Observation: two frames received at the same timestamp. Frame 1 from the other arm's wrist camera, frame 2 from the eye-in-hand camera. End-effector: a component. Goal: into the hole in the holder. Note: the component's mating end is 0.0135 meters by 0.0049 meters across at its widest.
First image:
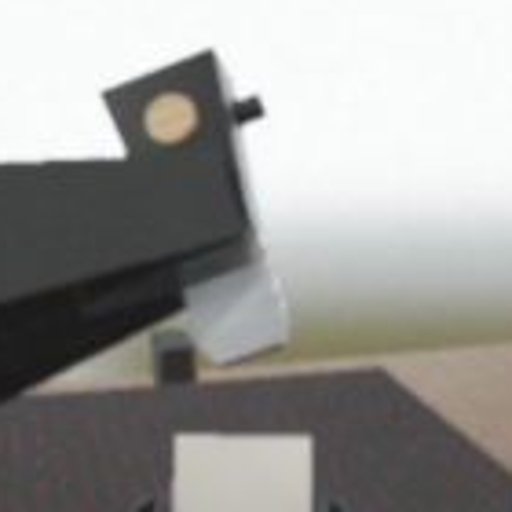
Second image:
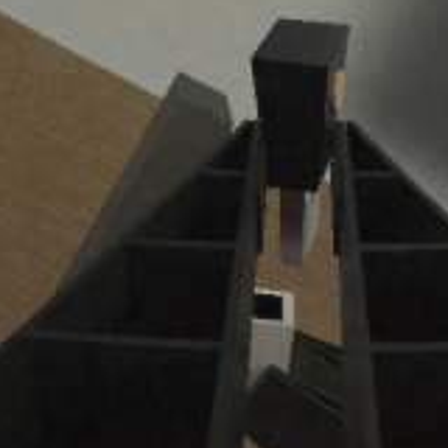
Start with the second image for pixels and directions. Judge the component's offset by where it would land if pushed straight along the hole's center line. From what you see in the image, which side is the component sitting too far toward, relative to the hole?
The right

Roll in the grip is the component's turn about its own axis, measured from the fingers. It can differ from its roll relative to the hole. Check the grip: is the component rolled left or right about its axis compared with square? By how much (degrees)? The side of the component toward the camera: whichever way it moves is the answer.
Left, 13 deg

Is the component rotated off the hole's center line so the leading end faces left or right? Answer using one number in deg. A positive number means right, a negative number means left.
5

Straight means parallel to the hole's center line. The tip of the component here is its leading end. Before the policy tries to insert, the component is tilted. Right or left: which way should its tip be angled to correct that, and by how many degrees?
Left, 5 degrees

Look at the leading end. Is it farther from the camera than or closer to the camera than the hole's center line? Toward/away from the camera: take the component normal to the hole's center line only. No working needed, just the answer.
Farther

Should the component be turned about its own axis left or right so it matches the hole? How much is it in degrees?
Right, 13 deg

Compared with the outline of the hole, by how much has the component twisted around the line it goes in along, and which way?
Clockwise, 13°.

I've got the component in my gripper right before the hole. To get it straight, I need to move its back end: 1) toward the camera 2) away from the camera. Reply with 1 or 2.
2
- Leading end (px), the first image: (252, 355)
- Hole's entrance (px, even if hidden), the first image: (243, 440)
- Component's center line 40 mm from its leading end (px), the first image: (179, 124)
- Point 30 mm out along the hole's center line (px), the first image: (247, 248)
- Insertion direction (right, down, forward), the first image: [-0.03, 0.96, -0.28]
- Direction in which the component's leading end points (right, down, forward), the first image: [0.27, 0.89, -0.38]
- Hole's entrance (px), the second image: (266, 306)
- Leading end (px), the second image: (299, 252)
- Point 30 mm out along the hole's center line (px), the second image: (283, 167)
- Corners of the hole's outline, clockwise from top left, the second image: (250, 291), (282, 295), (282, 321), (248, 317)
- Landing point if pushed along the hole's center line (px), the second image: (291, 307)
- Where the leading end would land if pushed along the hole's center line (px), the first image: (250, 436)
